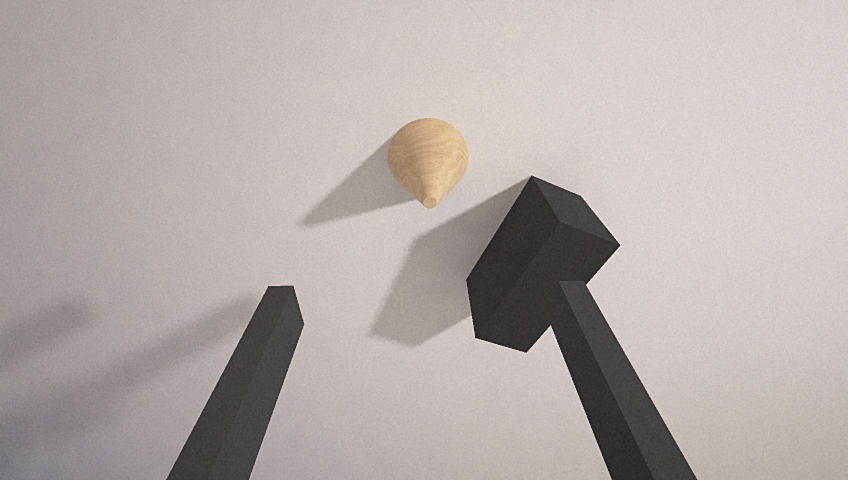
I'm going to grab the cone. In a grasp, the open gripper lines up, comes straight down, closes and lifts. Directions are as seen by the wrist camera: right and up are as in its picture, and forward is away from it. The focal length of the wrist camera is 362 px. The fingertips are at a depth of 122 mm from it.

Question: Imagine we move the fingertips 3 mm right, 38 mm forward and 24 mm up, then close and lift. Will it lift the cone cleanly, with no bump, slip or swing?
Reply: No
